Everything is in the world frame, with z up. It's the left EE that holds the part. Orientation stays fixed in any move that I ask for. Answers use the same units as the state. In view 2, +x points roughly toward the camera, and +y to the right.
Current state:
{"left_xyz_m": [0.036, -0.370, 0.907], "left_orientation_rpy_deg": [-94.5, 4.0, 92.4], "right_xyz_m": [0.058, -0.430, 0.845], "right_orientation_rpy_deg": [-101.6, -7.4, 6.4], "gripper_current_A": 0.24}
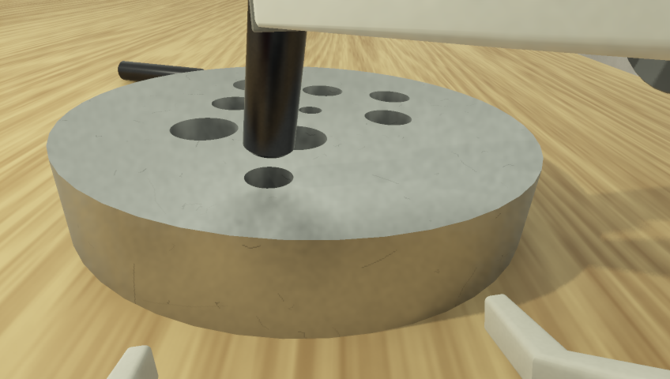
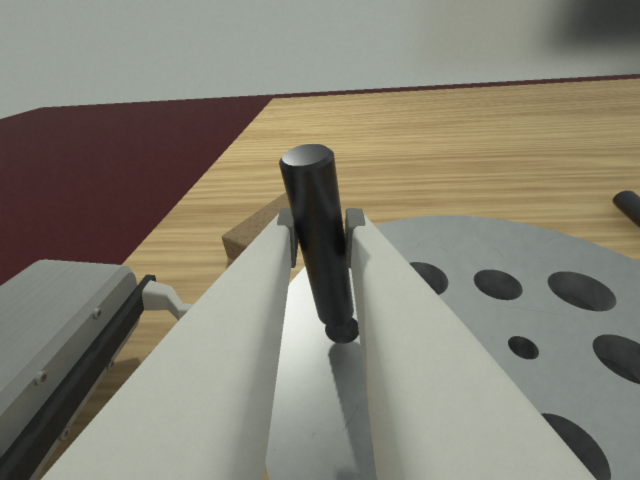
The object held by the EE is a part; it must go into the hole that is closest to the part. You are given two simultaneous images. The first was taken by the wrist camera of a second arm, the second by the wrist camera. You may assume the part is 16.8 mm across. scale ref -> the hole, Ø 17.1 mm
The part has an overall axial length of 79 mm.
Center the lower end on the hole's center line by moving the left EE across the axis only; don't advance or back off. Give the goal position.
[0.035, -0.367, 0.907]
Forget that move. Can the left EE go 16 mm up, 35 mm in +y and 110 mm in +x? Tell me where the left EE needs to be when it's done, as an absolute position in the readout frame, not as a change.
[0.146, -0.335, 0.923]
